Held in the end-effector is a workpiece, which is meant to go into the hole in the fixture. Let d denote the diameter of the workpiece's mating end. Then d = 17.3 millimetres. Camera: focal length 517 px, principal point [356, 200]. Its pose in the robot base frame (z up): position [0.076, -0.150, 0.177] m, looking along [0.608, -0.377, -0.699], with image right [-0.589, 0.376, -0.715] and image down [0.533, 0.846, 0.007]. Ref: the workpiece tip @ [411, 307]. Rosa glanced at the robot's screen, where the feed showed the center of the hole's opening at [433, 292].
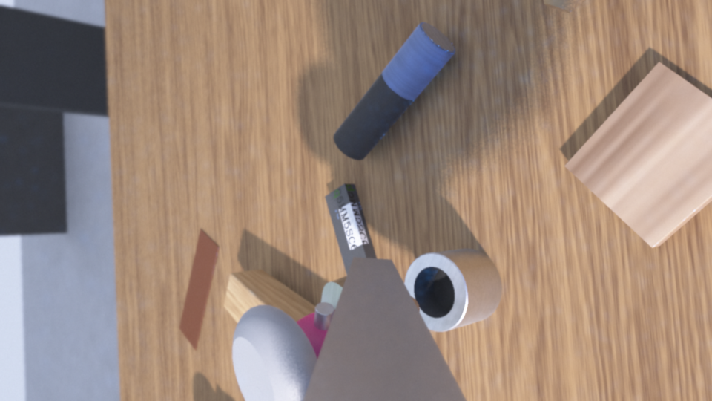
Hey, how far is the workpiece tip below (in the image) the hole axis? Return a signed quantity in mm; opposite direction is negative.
+3.3
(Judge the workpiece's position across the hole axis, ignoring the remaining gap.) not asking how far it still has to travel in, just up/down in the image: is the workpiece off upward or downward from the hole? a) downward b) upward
a
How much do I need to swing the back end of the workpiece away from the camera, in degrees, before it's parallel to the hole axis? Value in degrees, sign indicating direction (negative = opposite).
-10
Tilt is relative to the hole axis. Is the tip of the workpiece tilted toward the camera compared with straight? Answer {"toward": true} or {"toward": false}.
{"toward": true}
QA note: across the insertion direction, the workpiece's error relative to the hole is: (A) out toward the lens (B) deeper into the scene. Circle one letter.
A
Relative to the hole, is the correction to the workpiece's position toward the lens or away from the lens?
Away from the lens
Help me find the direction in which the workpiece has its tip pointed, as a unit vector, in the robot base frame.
[-0.21, -0.11, -0.97]
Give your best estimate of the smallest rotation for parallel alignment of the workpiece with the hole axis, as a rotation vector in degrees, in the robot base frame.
[6, -12, 0]
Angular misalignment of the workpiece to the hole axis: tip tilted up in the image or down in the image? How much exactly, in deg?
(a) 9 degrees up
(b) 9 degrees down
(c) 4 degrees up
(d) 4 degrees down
a
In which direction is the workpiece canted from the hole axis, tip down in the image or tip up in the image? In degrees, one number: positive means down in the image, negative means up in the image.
-9
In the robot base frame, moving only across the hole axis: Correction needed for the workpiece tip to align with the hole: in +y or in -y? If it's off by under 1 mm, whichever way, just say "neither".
-y
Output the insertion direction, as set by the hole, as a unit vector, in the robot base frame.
[0.00, 0.00, -1.00]
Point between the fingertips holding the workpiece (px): [366, 322]
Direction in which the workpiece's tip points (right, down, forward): [0.78, -0.21, 0.59]
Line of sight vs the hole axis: 38 degrees
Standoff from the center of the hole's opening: 16.4 mm
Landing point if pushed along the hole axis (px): [440, 300]
